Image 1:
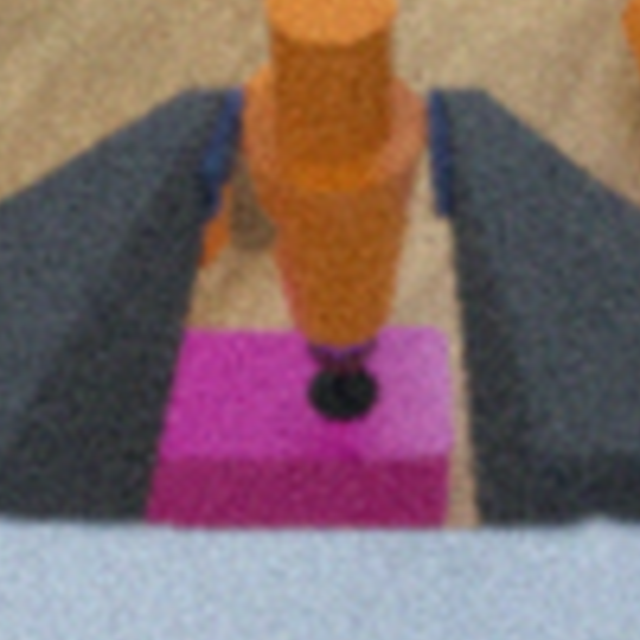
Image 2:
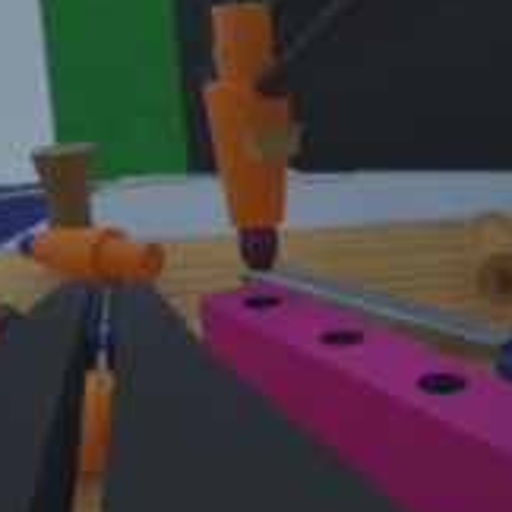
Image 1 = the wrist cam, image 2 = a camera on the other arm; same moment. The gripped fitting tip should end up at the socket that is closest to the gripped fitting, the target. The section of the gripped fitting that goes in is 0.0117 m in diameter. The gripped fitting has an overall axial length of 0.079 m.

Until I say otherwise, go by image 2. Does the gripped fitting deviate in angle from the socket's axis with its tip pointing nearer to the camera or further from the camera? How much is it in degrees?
0.0°
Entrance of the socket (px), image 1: (343, 391)
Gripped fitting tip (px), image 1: (341, 357)
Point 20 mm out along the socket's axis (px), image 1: (340, 324)
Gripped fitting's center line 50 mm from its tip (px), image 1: (335, 154)
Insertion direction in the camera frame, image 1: [0.00, 0.71, 0.71]
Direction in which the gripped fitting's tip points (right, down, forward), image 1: [0.00, 0.71, 0.71]
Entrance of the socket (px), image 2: (262, 302)
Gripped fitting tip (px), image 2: (260, 269)
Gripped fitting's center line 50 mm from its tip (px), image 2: (248, 103)
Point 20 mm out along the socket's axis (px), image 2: (258, 238)
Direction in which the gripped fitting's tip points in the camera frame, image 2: [0.10, 0.95, 0.29]
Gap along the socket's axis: 11 mm
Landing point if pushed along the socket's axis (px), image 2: (262, 302)
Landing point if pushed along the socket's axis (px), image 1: (343, 391)
